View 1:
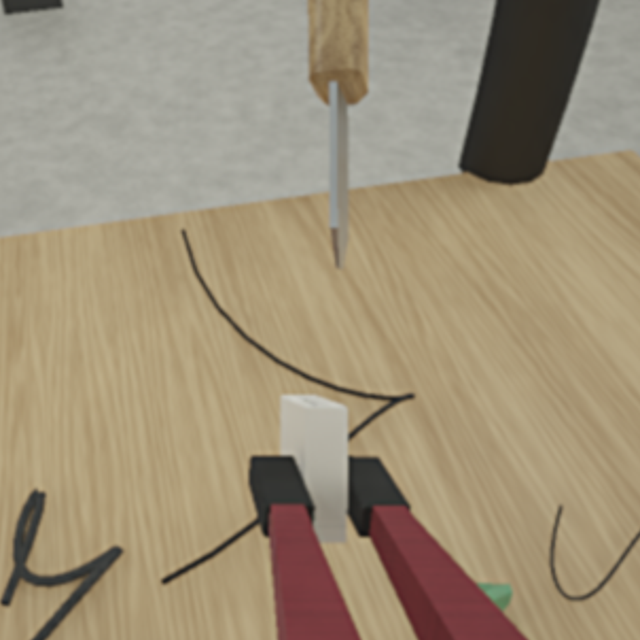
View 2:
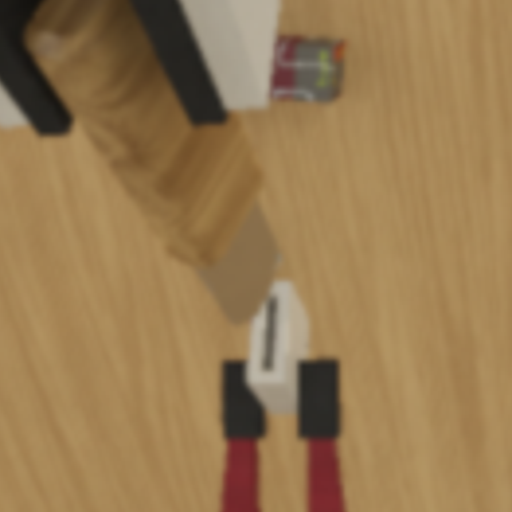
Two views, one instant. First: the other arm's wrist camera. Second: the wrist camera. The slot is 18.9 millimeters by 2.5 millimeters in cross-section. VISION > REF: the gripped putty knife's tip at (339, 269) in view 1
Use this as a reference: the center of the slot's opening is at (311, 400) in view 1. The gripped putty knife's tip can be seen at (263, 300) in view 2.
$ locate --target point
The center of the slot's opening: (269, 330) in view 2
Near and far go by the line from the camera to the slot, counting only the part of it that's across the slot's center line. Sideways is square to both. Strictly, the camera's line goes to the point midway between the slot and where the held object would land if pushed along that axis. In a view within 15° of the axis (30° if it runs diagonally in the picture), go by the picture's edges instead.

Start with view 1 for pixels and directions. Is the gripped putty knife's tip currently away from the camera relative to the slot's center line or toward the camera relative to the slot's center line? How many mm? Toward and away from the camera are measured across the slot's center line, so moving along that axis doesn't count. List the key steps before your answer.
View 1: tip at (339, 269), slot at (311, 400)
View 2: tip at (263, 300), slot at (269, 330)
Let g be the gap along the axis, d the offset away from view 1's camera, and s the offset to the right in view 1
s ≈ 6.0 mm
In view 1 it looks 28.9 mm out along the axis: 1.0 g + 0.09 d = 28.9
In view 2 it looks 2.1 mm across the axis (right is positive): 0.73 d + 0.69 s = 2.1
Solving: g = 29.2 mm, d = -2.8 mm
Answer: Toward, 2.8 mm

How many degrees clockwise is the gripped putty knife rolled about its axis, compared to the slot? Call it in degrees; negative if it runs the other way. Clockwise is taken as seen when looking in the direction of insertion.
24

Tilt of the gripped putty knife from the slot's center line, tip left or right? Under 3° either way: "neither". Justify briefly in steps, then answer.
Tip at (339, 269)
50 mm back along its center line: (339, 46)
If it were straight, that would be at (340, 46)
The difference has a component of 1.2 px left
At about 4.63 px/mm, that's 1.2 / 4.63 = 0.3 mm
Its rear end leans asin(0.3 / 50) = 0° that way
Answer: neither

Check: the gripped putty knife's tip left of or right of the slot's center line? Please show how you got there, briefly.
Tip at (339, 269), slot at (311, 400)
Gap along the axis ≈ 29.3 mm
Pushed straight in, it lands at (339, 402)
Its miss has a component of 27.9 px right
Scale that way ≈ 4.62 px/mm
Offset = 27.9 / 4.62 = 6.0 mm
Answer: Right

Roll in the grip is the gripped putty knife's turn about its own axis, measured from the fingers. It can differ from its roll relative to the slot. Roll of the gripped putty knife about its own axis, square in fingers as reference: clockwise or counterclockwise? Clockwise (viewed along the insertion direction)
Clockwise
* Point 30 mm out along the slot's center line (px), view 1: (312, 267)
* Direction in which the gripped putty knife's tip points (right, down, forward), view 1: [-0.01, 1.00, -0.04]
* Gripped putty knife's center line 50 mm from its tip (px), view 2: (200, 185)
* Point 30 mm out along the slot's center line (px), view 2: (240, 280)
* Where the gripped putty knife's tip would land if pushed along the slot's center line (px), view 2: (289, 347)
